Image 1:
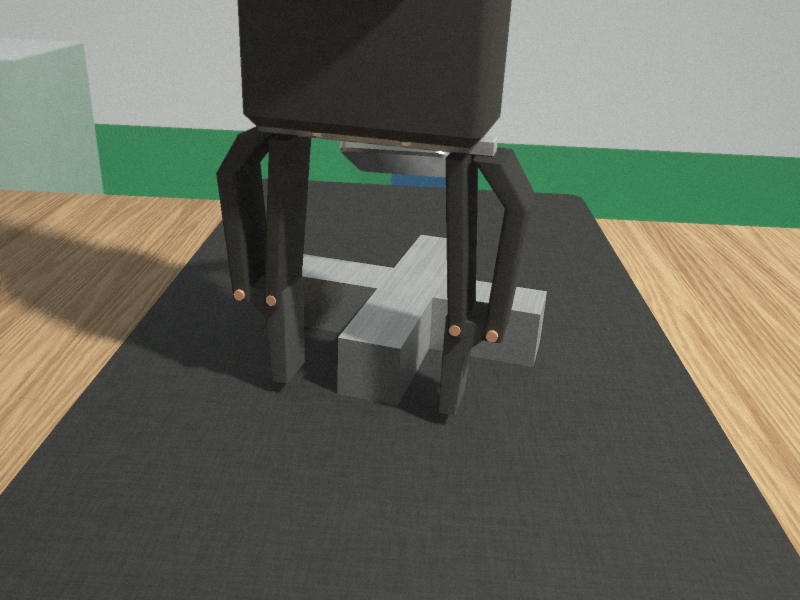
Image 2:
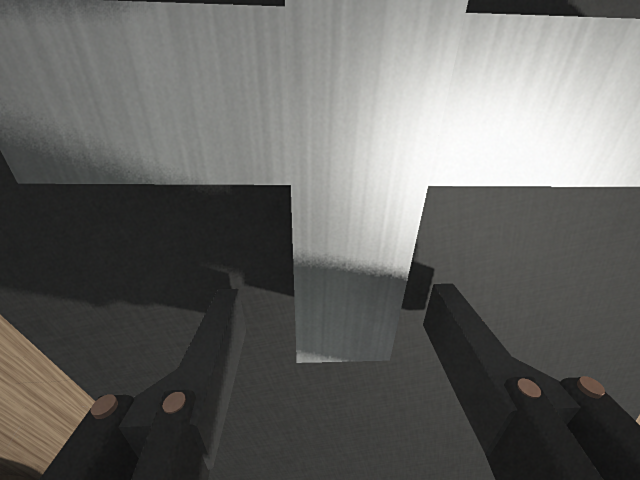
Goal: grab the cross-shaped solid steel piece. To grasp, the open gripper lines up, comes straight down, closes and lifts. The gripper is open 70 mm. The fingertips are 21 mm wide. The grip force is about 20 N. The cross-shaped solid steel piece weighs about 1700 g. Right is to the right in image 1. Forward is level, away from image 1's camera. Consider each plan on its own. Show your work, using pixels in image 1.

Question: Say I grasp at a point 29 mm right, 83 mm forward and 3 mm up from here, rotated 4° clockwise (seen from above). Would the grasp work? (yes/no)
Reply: Open fingertips: (367, 292) and (486, 314)
Their height above the table: 10 mm
Way in: a finger hits the cross-shaped solid steel piece at (359, 268).
Answer: no

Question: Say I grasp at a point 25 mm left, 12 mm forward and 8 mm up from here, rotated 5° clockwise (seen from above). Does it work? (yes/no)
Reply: Open fingertips: (249, 340) and (385, 371)
Their height above the table: 15 mm
Way in: a finger hits the cross-shaped solid steel piece at (408, 336).
Answer: no
